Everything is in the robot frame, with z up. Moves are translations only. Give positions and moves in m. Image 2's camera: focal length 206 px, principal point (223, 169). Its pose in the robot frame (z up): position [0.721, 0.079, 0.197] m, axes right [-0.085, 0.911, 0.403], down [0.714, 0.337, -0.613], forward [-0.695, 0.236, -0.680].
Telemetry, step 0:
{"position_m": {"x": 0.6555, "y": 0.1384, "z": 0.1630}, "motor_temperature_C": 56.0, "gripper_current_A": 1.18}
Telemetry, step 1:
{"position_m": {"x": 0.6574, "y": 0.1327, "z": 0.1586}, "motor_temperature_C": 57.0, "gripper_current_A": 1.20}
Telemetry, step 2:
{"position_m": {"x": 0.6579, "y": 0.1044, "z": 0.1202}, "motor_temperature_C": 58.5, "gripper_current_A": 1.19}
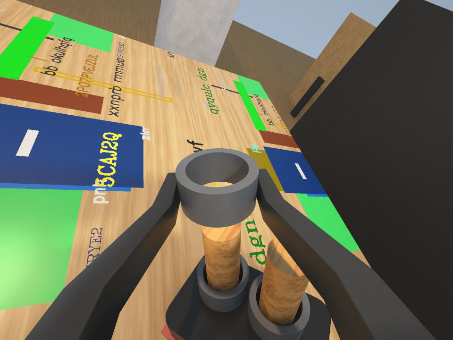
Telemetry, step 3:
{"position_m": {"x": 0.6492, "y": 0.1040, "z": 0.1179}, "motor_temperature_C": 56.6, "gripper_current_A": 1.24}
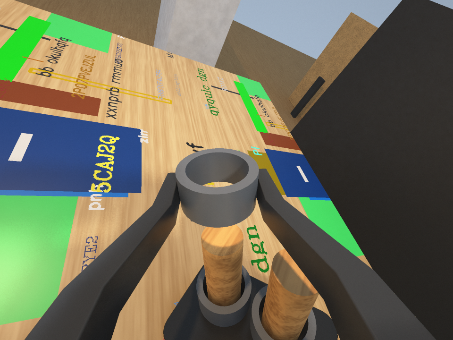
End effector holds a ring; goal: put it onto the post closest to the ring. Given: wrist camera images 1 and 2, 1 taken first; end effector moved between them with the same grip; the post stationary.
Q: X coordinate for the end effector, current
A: 0.6492 m
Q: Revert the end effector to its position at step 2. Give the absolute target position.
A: {"x": 0.6579, "y": 0.1044, "z": 0.1202}
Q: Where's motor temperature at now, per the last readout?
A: 56.6 C
